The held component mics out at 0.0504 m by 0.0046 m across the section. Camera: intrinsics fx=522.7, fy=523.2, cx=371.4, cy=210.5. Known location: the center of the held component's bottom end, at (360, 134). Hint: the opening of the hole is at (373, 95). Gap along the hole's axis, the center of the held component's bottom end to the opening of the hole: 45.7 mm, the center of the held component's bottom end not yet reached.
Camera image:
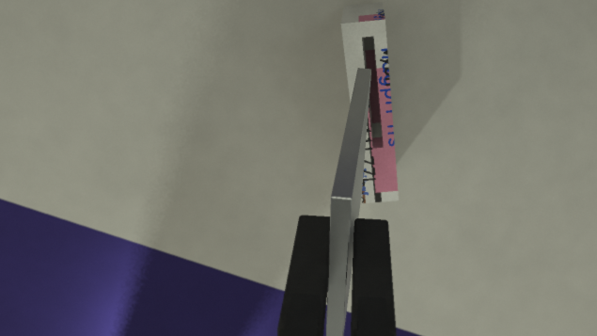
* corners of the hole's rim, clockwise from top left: (361, 37), (373, 36), (383, 147), (372, 148)
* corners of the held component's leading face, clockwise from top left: (357, 67), (371, 68), (361, 191), (350, 190)
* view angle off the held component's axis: 29°
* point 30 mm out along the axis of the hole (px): (374, 121)
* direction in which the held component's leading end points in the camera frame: [0.06, -0.60, 0.80]
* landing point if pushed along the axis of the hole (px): (360, 92)
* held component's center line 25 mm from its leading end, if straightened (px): (359, 165)
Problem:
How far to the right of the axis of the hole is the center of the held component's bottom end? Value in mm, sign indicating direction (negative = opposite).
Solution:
-5.5
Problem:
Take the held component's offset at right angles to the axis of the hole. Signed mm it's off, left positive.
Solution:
5.5 mm
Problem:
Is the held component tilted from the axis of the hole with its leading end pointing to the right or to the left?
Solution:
right
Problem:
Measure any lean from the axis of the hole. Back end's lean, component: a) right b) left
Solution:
b
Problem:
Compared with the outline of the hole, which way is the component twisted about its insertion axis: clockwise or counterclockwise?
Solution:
It's twisted clockwise.
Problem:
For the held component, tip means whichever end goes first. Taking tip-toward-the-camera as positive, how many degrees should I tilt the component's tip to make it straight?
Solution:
-5 degrees
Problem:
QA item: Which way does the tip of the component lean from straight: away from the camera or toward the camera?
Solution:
The tip leans 5° toward the camera.
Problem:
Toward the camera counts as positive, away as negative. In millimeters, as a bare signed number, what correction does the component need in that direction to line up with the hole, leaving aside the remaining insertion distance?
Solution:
-1.5
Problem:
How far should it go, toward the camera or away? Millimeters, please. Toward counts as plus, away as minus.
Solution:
-1.5 mm
